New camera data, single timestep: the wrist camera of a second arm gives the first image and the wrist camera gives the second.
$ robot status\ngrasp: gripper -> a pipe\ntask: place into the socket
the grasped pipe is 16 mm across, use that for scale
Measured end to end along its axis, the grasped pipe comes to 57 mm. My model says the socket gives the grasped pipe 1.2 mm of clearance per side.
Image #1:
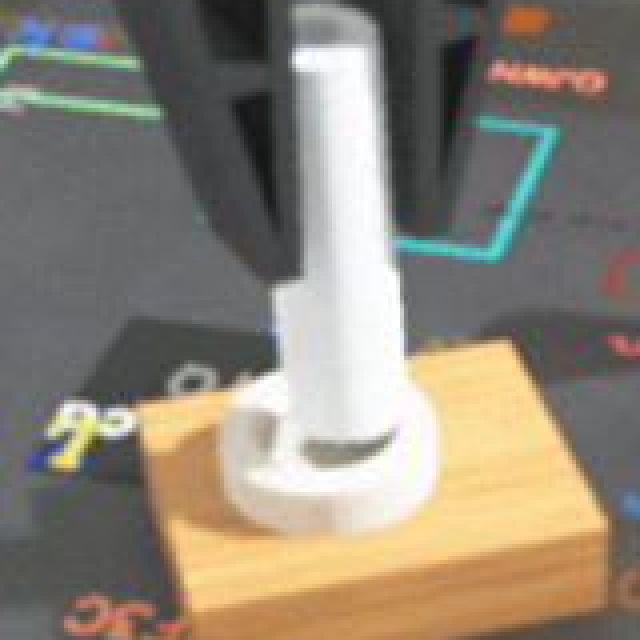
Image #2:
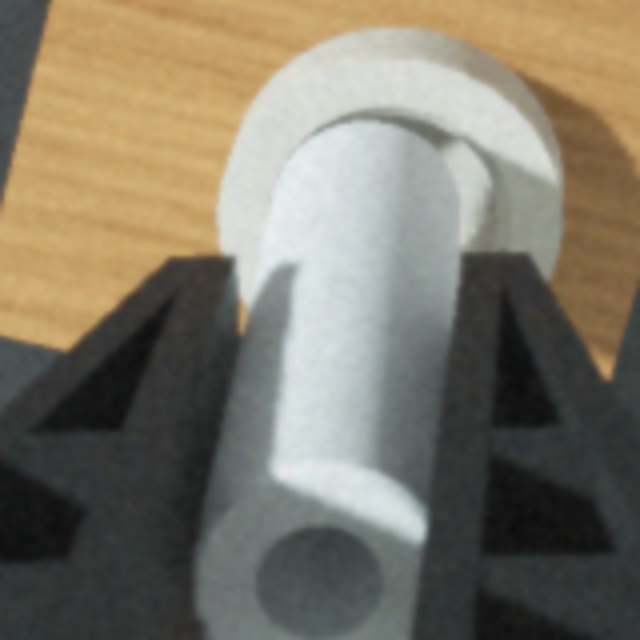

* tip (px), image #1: x=346, y=405
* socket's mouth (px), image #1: x=326, y=426
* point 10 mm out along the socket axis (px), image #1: x=322, y=367
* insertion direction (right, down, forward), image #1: [-0.03, 0.80, 0.60]
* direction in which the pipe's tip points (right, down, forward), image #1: [-0.02, 0.78, 0.62]
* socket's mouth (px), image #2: x=390, y=220
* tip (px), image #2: x=366, y=210
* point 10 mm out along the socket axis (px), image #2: x=382, y=270
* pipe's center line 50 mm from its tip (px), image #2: x=327, y=523
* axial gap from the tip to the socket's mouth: 5 mm
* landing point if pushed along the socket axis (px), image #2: x=371, y=187
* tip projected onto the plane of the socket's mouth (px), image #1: x=347, y=433

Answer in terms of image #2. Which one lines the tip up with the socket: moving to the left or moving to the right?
right

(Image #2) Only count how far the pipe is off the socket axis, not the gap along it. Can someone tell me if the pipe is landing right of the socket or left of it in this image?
It's landing left of it.

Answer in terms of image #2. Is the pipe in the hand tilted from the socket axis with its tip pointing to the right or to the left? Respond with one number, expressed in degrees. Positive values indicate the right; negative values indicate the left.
-1.4

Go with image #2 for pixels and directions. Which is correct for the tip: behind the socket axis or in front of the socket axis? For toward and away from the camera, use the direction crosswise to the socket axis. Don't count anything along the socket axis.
in front

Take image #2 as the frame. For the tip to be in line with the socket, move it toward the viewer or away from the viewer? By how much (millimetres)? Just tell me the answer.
away, 3 mm
